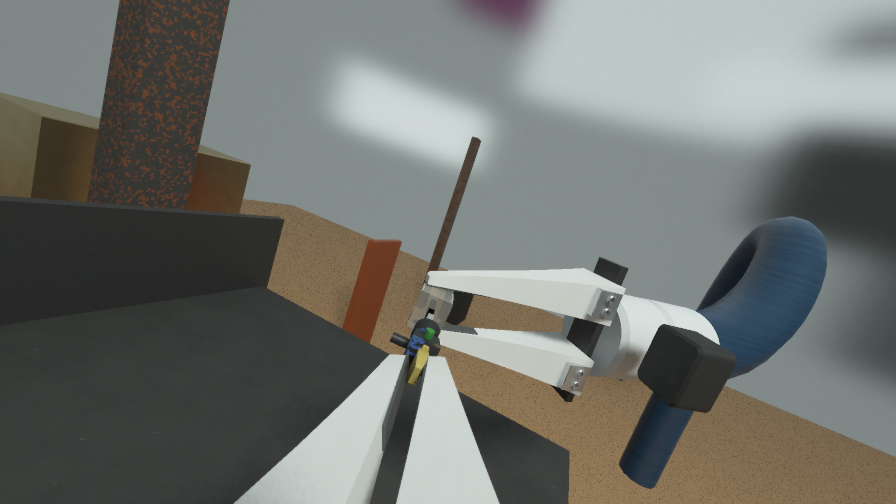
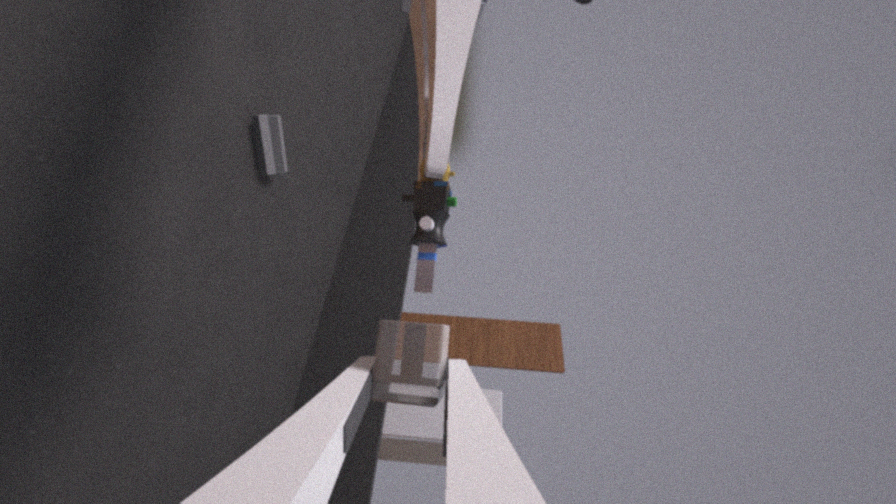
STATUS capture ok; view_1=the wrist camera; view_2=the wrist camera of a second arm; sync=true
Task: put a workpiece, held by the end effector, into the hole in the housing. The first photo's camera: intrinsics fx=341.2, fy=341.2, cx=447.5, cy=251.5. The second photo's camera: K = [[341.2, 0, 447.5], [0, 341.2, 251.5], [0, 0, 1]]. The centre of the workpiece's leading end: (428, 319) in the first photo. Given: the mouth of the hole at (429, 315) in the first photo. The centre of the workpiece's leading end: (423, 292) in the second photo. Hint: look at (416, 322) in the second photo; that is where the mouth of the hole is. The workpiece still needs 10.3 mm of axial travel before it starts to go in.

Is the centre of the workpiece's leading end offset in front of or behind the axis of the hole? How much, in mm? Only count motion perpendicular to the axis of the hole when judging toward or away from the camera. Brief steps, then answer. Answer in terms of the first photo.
The first photo: tip at (428, 319), hole at (429, 315)
The second photo: tip at (423, 292), hole at (416, 322)
Let g be the gap along the axis, d the offset away from the first photo's camera, and s the offset to the right in the first photo
s ≈ 0.2 mm
In the first photo it looks 2.1 mm out along the axis: 0.33 g + 0.94 d = 2.1
In the second photo it looks 10.3 mm out along the axis: 1.0 g + 0.01 s = 10.3
Solving: g = 10.3 mm, d = -1.4 mm
Final answer: In front, 1.4 mm

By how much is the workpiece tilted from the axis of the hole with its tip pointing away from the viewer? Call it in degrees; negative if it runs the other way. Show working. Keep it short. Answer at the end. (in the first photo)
Tip at (428, 319)
50 mm back along its center line: (415, 373)
If it were straight, that would be at (415, 373)
The difference has a component of 0.0 px toward the viewer
At about 2.94 px/mm, that's 0.0 / 2.94 = 0.0 mm
Its tail end leans asin(0.0 / 50) = 0° that way
Final answer: 0

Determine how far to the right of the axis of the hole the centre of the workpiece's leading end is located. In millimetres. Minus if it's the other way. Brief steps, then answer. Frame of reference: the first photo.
Tip at (428, 319), hole at (429, 315)
Gap along the axis ≈ 10.3 mm
Pushed straight in, it lands at (430, 312)
Its miss has a component of 0.4 px to the right
Scale that way ≈ 2.03 px/mm
Offset = 0.4 / 2.03 = 0.2 mm
Final answer: 0.2

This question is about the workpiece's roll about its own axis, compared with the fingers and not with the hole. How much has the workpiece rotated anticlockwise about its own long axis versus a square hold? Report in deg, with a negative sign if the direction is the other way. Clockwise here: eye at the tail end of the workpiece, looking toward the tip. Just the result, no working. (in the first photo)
-23
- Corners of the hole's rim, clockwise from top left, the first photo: (429, 308), (434, 310), (429, 322), (423, 319)
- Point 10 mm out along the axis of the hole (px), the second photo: (419, 293)
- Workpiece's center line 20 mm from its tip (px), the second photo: (429, 236)
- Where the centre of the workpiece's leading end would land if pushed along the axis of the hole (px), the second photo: (420, 323)
